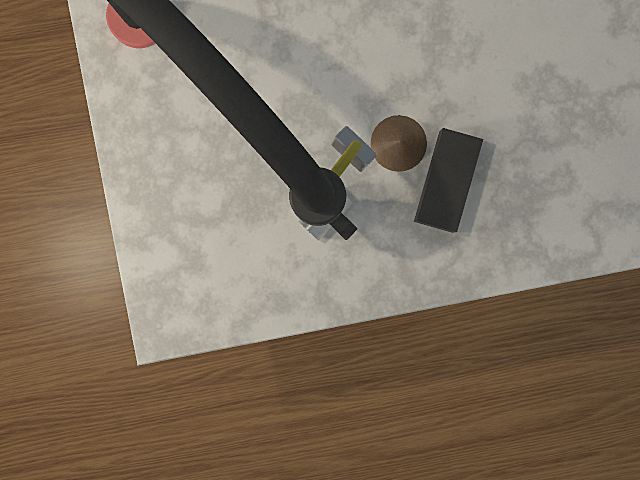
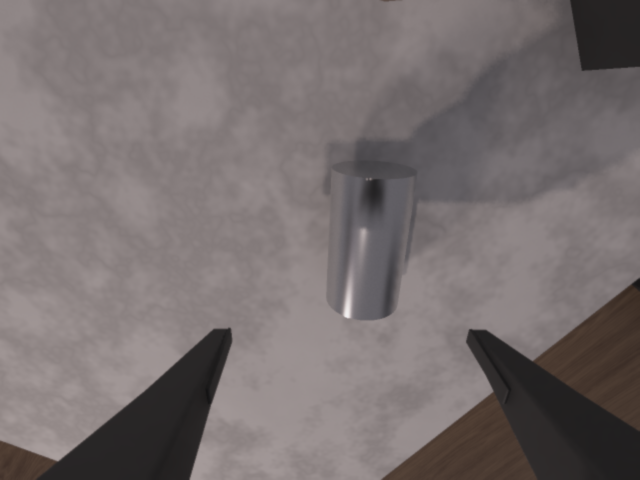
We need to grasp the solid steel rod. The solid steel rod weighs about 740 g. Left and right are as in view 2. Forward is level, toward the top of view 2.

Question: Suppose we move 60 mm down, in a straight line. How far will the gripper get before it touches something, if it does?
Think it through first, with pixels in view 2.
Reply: Path of the gripper's tip: [350, 334] to [338, 252]
Height above the table: 94 mm to 34 mm
Nothing is in the way.
Answer: All the way

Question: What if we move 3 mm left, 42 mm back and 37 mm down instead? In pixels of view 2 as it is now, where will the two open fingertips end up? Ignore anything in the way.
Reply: [253, 351] and [413, 352]

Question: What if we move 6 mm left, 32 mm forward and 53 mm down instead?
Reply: [239, 192] and [416, 193]

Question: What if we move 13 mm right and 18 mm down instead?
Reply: [277, 302] and [481, 303]

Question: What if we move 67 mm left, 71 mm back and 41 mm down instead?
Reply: [135, 391] and [281, 392]
